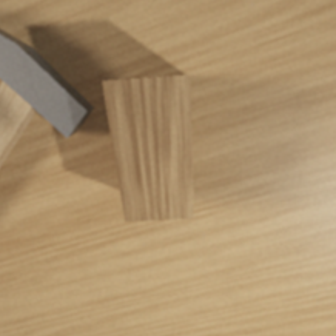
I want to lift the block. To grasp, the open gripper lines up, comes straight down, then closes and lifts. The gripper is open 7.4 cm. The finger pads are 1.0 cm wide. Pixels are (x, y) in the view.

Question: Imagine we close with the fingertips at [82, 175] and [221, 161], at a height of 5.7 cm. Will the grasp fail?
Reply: Yes.
